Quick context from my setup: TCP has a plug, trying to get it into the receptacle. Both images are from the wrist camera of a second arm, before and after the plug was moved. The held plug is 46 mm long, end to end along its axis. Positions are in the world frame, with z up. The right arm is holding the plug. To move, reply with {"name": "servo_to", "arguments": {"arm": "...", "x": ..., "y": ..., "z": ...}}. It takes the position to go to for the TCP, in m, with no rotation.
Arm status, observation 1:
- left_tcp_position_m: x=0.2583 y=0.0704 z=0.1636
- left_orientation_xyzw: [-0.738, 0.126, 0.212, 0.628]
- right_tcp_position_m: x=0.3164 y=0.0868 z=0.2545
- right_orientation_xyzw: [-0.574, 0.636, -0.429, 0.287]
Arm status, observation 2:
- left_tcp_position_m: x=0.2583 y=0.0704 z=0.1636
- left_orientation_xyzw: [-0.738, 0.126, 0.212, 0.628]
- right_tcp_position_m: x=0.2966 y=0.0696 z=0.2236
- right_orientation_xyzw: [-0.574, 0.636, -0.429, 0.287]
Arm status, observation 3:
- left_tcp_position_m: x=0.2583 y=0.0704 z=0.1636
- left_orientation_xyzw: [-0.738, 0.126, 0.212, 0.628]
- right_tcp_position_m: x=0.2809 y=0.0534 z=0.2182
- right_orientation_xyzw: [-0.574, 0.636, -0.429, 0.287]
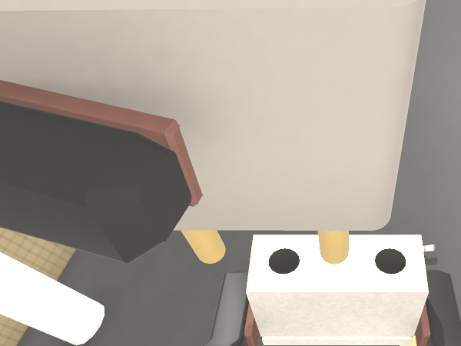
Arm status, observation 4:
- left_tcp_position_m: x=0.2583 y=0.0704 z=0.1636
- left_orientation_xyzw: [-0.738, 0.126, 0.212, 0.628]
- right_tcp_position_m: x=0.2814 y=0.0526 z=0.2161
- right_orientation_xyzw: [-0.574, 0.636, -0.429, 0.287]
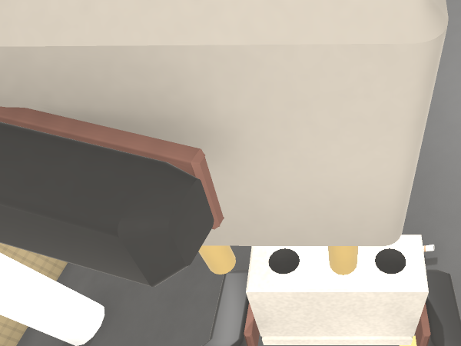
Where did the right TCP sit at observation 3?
x=0.2809 y=0.0534 z=0.2182

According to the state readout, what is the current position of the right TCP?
x=0.2814 y=0.0526 z=0.2161
